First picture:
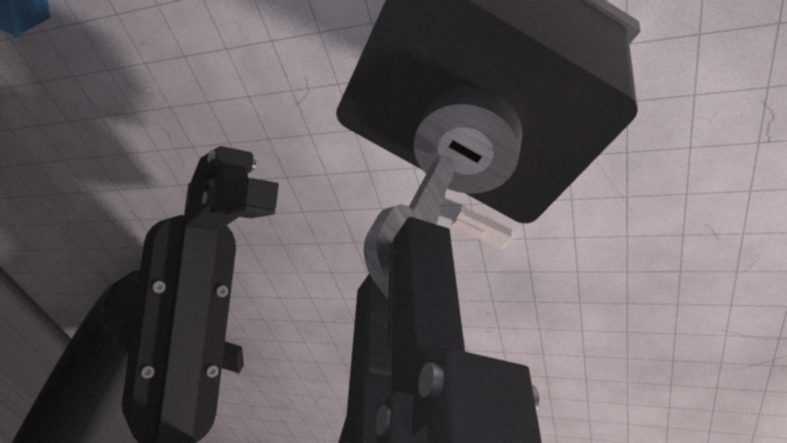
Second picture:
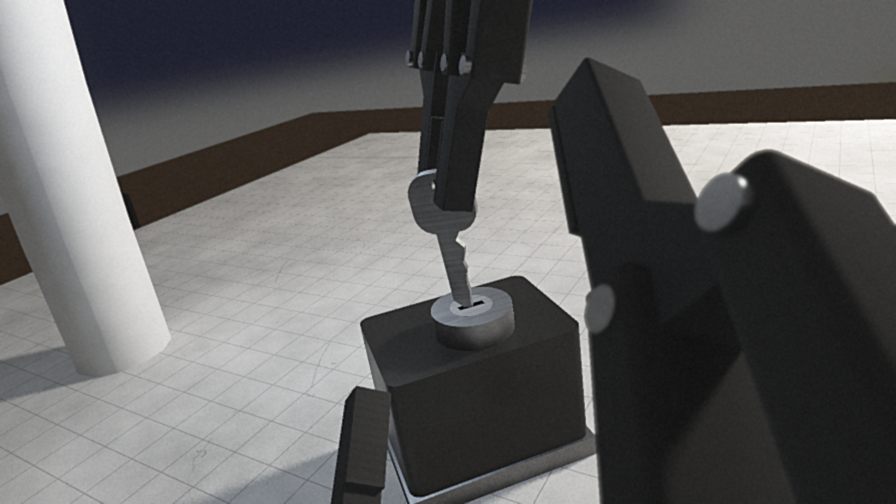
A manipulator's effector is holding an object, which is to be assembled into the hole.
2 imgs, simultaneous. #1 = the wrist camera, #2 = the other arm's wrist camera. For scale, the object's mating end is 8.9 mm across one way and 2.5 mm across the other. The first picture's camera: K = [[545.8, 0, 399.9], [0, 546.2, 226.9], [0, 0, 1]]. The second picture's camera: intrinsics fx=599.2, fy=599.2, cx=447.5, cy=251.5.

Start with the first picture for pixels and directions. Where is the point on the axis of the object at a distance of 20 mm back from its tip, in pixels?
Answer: (428, 208)

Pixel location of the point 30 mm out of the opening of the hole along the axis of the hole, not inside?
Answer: (443, 225)

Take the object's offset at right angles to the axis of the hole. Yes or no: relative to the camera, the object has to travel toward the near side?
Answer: Yes

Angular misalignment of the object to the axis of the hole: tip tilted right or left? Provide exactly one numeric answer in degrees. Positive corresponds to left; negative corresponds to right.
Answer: -5

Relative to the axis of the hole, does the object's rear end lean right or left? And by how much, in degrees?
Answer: 5° left

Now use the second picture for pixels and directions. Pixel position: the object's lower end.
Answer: (468, 305)

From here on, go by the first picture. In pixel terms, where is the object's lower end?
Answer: (450, 163)

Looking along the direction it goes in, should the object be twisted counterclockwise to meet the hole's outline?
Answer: Yes.

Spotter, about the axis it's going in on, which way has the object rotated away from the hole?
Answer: Clockwise

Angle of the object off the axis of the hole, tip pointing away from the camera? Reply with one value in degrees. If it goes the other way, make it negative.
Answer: +1

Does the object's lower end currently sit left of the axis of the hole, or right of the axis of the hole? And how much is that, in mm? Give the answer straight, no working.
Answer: 2.9 mm left

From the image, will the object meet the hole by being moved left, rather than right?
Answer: No

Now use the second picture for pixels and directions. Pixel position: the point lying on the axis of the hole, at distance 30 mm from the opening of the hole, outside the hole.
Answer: (458, 224)

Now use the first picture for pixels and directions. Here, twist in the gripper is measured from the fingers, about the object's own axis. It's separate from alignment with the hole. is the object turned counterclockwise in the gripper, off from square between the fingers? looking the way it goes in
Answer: no

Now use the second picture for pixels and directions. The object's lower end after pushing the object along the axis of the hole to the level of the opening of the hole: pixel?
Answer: (470, 311)

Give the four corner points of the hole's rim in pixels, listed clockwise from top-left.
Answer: (457, 307), (481, 300), (484, 303), (460, 310)

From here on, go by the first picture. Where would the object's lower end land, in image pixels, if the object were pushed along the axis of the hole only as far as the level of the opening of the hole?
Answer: (451, 158)

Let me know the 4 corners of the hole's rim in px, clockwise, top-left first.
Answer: (452, 139), (482, 156), (477, 163), (447, 146)

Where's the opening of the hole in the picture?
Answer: (465, 151)

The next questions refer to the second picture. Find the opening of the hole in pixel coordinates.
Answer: (471, 305)
